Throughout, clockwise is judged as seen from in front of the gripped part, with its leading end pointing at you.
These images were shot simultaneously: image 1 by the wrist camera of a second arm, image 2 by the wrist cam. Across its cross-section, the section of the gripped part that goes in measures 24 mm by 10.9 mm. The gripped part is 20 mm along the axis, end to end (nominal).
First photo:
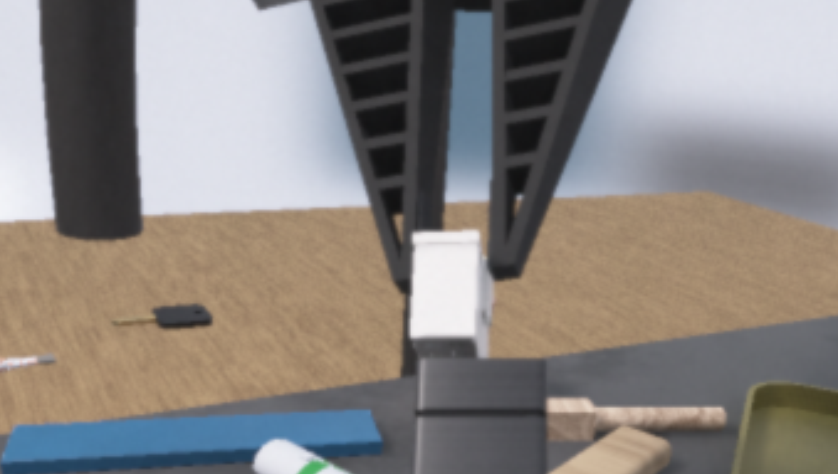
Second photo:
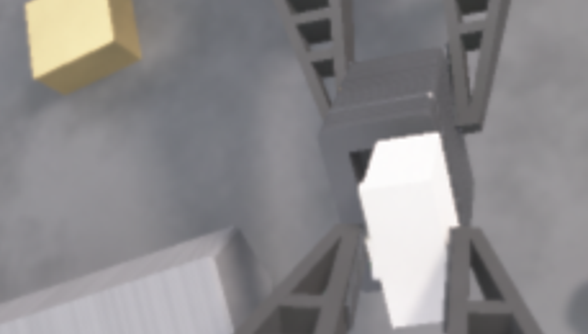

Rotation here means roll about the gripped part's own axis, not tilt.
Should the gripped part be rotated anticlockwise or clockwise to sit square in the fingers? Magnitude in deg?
10.9 degrees anticlockwise

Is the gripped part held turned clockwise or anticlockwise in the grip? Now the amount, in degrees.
10.9 degrees clockwise

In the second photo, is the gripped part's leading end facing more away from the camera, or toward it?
away
